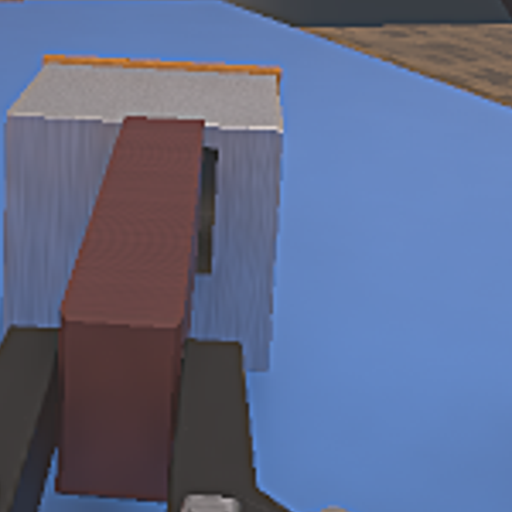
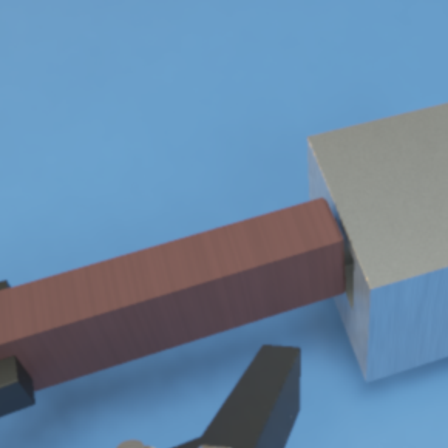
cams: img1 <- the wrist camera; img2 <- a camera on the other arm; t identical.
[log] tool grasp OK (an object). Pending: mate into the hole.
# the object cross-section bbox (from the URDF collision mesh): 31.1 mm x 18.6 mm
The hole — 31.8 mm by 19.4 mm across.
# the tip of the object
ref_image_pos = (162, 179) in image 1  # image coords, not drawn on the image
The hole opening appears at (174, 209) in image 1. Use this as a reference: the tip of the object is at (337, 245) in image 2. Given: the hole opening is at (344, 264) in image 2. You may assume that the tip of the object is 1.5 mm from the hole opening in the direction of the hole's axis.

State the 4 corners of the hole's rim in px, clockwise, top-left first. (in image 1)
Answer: (136, 143), (218, 148), (211, 275), (131, 270)
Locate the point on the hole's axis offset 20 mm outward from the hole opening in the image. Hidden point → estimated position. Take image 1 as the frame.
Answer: (169, 236)
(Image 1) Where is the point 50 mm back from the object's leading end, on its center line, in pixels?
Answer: (146, 258)
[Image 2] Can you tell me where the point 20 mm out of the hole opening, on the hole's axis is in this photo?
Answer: (287, 281)
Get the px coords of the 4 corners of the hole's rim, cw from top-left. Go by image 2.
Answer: (335, 214), (354, 260), (353, 312), (335, 268)
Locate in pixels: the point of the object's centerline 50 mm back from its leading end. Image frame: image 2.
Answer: (189, 290)
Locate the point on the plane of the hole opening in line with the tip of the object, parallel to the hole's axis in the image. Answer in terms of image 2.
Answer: (341, 244)
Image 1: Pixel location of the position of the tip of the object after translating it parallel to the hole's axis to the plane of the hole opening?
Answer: (162, 177)
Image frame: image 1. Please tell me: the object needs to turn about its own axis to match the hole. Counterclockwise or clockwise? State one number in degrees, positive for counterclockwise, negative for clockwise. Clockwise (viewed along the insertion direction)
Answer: 0
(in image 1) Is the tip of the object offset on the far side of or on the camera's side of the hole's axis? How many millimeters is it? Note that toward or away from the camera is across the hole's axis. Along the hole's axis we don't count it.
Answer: Camera's side, 7.3 mm
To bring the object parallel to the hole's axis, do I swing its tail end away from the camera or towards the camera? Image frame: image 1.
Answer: Towards
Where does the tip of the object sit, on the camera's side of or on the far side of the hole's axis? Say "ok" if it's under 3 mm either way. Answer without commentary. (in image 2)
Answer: Camera's side
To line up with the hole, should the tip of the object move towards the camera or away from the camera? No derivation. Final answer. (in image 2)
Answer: Away
